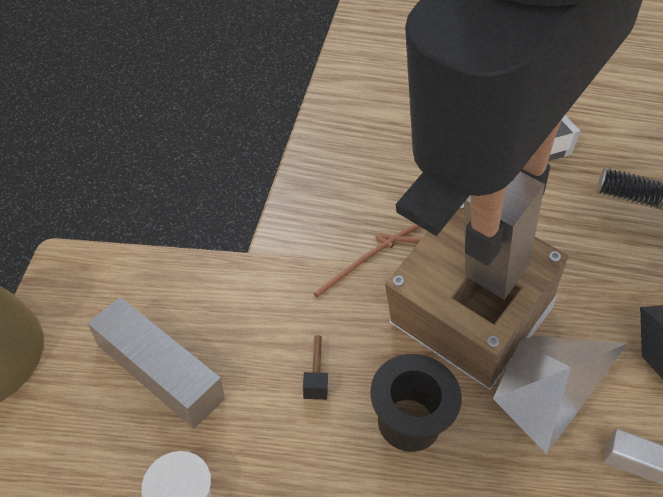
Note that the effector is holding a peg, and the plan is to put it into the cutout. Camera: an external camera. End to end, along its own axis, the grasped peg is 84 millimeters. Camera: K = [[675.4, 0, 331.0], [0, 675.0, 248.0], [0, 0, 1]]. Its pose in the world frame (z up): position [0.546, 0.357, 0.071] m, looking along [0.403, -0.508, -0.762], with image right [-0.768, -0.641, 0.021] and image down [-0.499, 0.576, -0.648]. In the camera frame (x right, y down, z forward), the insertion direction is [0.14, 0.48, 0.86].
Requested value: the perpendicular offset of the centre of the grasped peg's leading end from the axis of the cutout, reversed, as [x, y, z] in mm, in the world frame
[-0.9, 10.2, -2.6]

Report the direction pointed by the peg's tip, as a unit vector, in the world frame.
[0.00, -0.32, -0.95]

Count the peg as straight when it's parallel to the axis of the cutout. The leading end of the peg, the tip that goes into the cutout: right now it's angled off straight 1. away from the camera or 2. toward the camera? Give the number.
1

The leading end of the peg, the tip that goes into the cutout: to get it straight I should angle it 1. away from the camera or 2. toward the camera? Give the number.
2

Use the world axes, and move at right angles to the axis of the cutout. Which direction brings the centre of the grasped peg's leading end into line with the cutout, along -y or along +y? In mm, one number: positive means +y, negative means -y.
10.2

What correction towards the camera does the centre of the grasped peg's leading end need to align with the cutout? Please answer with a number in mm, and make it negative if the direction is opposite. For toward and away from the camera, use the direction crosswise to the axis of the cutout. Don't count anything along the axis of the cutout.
9.9

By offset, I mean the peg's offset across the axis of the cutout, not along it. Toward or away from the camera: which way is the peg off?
Away from the camera

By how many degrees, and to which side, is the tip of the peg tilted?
2° to the right

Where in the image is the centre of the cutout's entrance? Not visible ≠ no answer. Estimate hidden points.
(486, 292)

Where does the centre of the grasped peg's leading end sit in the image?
(497, 270)

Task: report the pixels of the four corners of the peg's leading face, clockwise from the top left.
(490, 242), (529, 265), (504, 299), (465, 276)

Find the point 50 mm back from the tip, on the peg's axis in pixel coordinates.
(500, 228)

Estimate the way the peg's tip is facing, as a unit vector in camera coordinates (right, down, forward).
[0.18, 0.43, 0.88]

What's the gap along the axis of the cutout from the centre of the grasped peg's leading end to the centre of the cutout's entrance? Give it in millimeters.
7.7 mm

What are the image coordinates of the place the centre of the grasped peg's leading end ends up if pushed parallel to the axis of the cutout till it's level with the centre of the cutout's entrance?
(496, 276)
